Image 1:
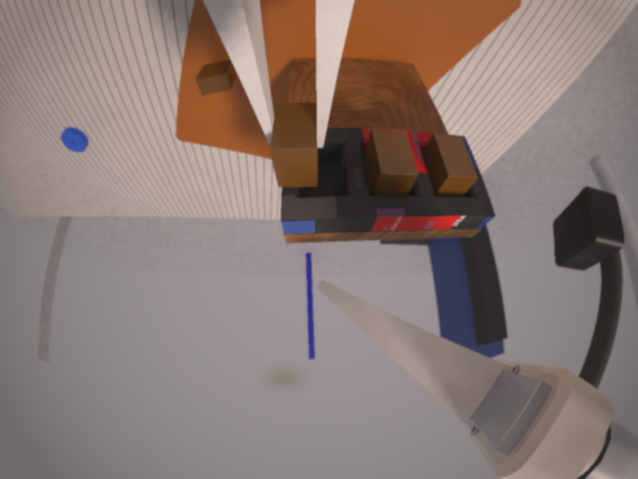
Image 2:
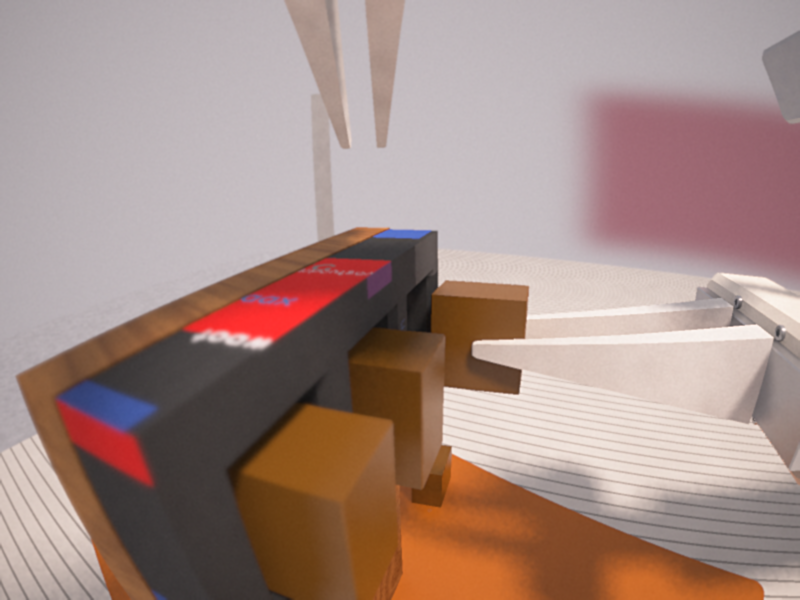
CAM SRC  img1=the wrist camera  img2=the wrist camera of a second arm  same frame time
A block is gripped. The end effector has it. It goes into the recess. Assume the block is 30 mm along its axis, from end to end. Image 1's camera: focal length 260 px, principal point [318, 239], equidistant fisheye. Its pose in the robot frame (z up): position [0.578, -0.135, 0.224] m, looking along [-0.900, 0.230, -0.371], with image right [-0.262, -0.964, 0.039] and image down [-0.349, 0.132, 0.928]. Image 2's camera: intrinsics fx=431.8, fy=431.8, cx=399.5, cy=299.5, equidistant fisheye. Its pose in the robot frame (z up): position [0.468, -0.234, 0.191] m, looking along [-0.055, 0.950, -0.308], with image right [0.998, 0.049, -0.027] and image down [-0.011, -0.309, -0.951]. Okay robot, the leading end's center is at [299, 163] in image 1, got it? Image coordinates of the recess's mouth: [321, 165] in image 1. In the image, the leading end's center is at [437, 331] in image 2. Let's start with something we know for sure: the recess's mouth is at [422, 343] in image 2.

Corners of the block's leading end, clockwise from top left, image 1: [282, 142], [317, 142], [317, 187], [278, 187]
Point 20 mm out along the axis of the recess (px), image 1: [322, 140]
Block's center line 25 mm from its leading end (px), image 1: [295, 130]
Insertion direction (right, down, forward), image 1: [0.00, 0.37, 0.93]
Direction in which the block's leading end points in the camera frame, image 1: [0.00, 0.37, 0.93]
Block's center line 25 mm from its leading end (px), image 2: [511, 337]
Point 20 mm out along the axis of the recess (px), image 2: [485, 350]
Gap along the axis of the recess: 2 mm
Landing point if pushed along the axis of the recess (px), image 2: [431, 330]
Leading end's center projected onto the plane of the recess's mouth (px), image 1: [299, 165]

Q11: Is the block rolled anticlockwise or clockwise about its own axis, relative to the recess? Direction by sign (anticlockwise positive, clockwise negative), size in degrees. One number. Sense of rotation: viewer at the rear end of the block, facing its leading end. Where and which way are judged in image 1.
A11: -2

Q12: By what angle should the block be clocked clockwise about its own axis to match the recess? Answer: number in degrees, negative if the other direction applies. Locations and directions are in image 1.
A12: -2

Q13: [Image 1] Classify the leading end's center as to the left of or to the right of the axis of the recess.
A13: Left

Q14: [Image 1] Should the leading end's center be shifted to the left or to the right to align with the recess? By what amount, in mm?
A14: Right, 12 mm

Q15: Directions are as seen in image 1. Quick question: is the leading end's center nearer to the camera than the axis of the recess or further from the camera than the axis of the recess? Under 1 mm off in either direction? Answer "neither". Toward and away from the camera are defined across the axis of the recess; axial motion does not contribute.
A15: neither

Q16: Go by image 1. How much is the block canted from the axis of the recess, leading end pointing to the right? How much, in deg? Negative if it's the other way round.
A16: 0

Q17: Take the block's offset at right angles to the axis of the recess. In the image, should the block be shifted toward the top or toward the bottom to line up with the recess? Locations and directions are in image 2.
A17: Toward the bottom

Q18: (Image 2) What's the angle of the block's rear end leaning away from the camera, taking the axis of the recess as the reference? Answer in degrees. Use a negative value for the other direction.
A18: 0
